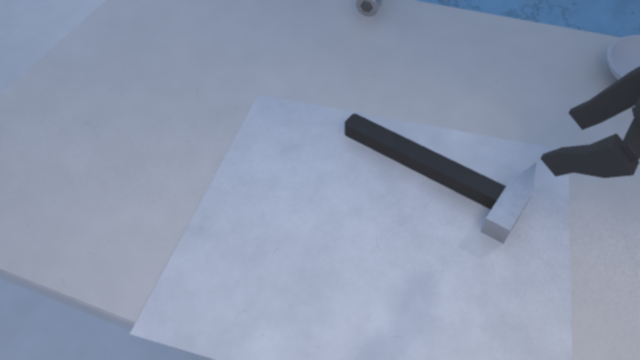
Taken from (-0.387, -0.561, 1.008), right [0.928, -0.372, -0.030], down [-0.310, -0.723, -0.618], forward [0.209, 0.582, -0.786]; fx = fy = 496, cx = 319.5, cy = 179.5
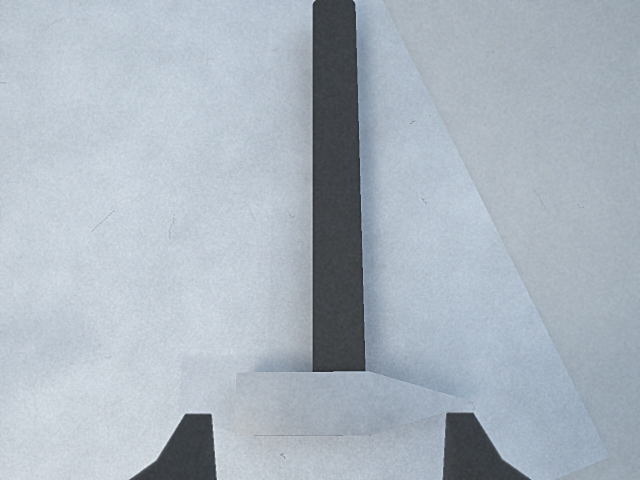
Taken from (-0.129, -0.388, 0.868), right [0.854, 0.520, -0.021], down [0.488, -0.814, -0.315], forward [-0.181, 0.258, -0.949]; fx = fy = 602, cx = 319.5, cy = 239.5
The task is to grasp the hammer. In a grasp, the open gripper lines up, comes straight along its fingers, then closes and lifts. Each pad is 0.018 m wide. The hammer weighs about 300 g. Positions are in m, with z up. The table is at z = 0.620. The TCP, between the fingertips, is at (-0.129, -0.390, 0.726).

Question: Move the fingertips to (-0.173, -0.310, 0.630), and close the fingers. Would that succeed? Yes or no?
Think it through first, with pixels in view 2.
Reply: Open fingertips: (279, 217) and (400, 215)
Their height above the table: 0.010 m
Way in: clear.
The fingers overlap it by 0.015 m from their tips.
Width at the pads: 0.019 m
Once gripped, the pads press on it head-on.
Weight: about 300 g
Center of mass: (331, 374)
The pads can hold that.
Answer: Yes
